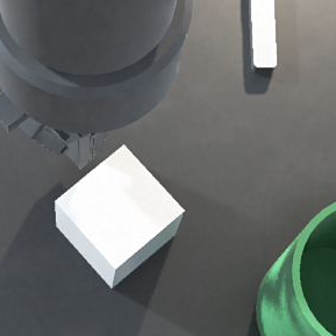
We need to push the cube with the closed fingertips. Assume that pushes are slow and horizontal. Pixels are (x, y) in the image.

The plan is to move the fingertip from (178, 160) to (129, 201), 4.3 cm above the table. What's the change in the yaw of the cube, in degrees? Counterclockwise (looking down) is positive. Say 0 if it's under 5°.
0
